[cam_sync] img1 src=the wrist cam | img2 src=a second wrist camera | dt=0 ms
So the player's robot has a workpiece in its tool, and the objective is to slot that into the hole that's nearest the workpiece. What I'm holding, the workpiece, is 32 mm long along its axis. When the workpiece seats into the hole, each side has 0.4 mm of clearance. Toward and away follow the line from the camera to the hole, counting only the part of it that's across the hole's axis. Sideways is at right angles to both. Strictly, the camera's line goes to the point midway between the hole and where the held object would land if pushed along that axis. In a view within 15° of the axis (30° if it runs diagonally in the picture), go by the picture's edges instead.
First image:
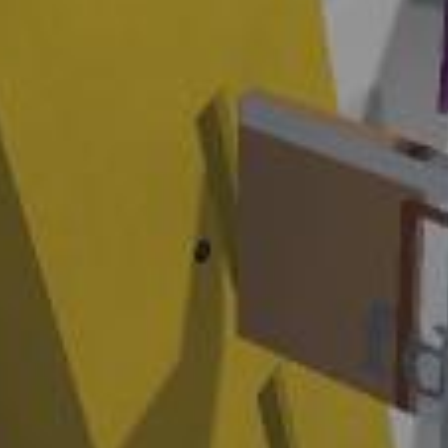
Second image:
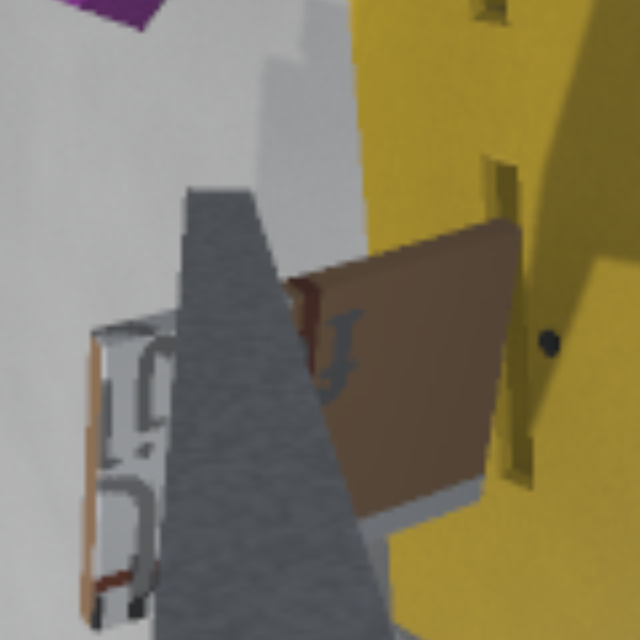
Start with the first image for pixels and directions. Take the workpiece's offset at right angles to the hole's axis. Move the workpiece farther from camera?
Yes

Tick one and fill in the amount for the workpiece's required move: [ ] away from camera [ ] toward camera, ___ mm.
Away from camera, 2.3 mm

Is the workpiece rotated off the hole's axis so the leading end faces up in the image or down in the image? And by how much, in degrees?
0°

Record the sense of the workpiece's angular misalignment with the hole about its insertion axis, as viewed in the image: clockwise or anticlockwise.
clockwise

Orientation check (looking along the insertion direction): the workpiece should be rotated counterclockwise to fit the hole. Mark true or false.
True

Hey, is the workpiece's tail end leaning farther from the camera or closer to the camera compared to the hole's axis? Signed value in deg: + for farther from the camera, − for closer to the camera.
1

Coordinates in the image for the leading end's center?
(243, 211)

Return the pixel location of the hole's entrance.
(232, 209)

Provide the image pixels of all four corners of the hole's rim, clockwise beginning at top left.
(219, 97), (260, 291), (243, 315), (200, 119)

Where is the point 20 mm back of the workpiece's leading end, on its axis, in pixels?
(441, 291)

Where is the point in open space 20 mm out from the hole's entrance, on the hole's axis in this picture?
(424, 285)

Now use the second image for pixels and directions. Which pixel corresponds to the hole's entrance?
(508, 325)

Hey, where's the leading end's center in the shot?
(494, 364)

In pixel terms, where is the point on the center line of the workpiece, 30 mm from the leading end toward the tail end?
(118, 482)

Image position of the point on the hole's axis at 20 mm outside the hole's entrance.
(273, 404)

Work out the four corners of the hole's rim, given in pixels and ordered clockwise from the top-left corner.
(487, 162), (511, 169), (528, 482), (504, 470)

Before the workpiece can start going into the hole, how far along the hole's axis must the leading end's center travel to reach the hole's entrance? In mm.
2.4 mm

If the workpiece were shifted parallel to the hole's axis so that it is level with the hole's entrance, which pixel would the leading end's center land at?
(520, 354)

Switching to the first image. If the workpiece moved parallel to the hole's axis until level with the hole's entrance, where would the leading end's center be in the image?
(221, 203)
